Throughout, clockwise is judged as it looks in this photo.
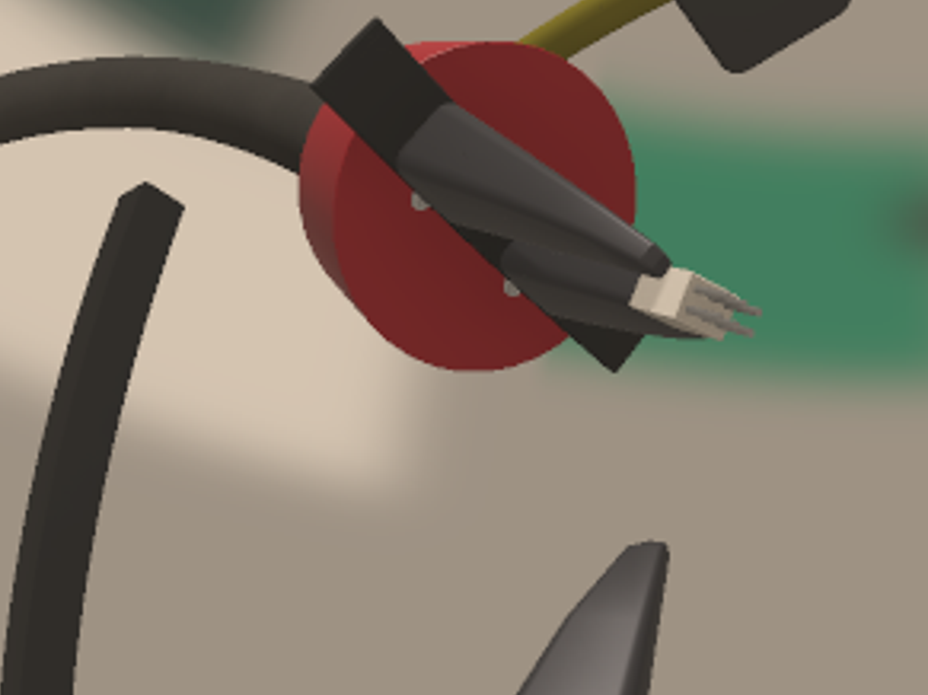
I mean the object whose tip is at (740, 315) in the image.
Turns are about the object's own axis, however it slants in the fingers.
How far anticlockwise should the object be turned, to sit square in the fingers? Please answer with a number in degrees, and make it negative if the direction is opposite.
-16
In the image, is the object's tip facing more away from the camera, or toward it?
Toward
